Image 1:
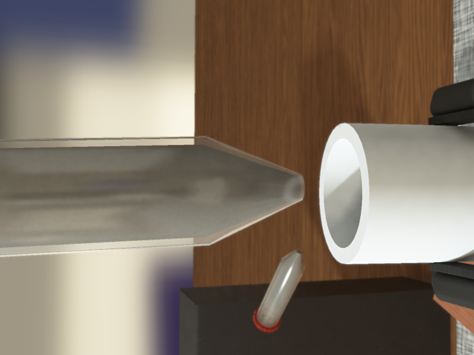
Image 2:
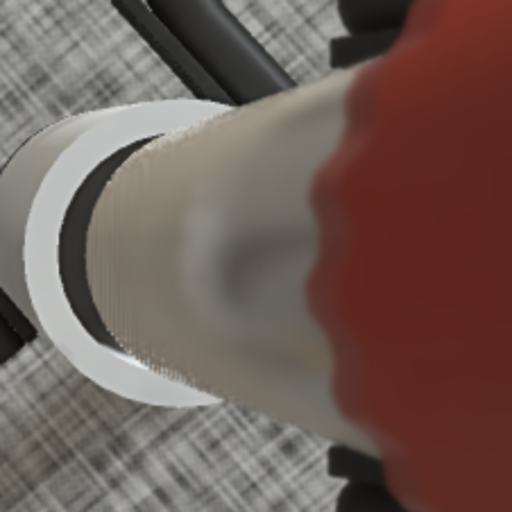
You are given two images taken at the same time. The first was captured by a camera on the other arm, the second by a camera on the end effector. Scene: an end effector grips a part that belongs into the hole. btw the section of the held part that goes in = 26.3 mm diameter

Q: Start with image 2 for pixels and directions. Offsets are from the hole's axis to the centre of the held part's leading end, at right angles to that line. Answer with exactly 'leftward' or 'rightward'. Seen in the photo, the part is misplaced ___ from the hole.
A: leftward
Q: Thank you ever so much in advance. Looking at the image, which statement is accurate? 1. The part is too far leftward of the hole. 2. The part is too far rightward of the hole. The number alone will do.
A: 1
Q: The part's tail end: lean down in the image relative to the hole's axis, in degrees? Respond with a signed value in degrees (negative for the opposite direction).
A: -3
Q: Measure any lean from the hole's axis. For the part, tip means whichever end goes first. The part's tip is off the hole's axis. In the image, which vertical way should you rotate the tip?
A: Up
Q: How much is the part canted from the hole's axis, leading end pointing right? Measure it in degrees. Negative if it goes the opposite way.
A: 0
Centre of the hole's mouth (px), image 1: (340, 193)
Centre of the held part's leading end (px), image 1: (300, 187)
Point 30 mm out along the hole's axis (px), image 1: (224, 192)
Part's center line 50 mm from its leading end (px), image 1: (93, 194)
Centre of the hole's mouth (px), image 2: (180, 253)
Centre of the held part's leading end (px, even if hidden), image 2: (177, 255)
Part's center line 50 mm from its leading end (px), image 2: (285, 256)
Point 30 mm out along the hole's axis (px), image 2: (233, 269)
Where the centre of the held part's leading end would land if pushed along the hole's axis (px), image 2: (161, 250)
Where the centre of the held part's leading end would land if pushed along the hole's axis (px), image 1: (343, 187)
